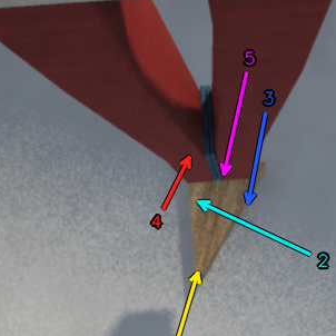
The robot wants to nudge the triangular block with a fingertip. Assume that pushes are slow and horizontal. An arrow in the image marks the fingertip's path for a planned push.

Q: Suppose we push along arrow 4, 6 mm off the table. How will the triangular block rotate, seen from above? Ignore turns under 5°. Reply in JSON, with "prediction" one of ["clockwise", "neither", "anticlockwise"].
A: {"prediction": "clockwise"}
